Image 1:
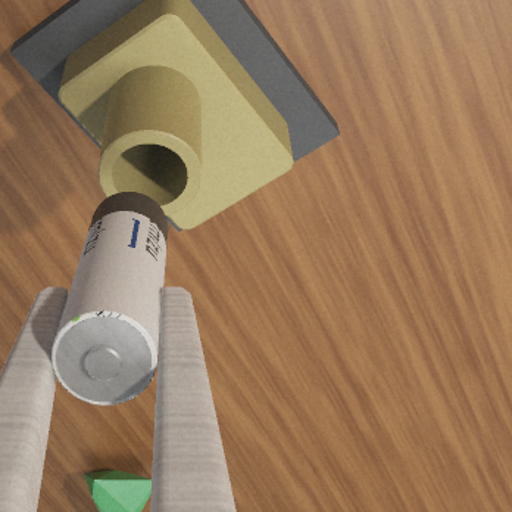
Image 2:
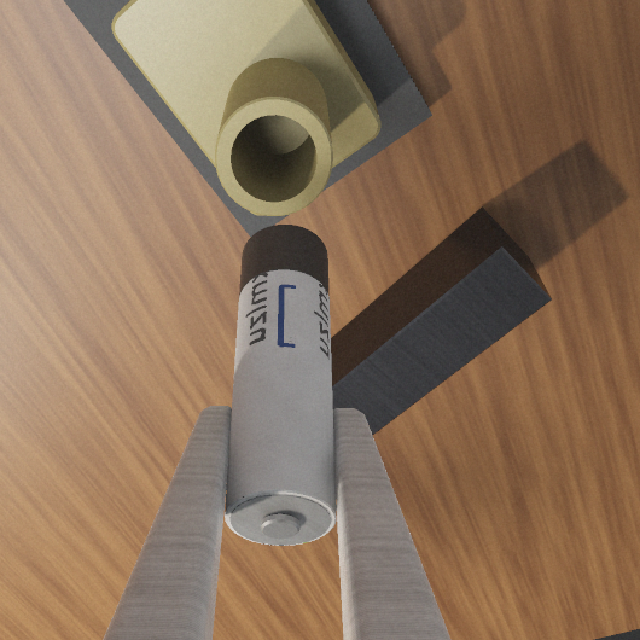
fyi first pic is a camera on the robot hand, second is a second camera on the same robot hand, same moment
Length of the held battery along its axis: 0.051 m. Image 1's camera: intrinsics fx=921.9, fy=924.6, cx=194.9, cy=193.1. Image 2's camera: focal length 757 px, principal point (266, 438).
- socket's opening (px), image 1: (149, 176)
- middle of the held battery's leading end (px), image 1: (129, 227)
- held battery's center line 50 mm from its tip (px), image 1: (104, 360)
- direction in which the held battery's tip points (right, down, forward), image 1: [0.00, -0.32, 0.95]
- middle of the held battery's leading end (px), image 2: (284, 257)
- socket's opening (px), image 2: (273, 160)
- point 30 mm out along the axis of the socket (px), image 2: (269, 224)
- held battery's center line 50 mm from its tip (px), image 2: (280, 521)
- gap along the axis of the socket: 27.4 mm
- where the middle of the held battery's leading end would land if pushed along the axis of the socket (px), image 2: (286, 195)
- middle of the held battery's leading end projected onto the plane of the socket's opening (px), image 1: (137, 149)
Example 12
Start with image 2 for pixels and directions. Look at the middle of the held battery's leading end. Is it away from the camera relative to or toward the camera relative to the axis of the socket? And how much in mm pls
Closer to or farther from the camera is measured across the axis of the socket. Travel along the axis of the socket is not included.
away, 6.7 mm
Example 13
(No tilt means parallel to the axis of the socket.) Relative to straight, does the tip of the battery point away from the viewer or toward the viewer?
toward
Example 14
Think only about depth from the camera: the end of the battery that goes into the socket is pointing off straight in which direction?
Toward the camera
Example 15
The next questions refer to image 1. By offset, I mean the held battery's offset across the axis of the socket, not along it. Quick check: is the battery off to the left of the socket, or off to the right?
It's off to the left.
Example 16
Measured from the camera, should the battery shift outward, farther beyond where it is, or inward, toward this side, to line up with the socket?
Outward
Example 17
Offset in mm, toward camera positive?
6.5 mm
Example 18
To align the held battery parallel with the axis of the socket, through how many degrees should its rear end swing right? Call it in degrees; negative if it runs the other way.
2
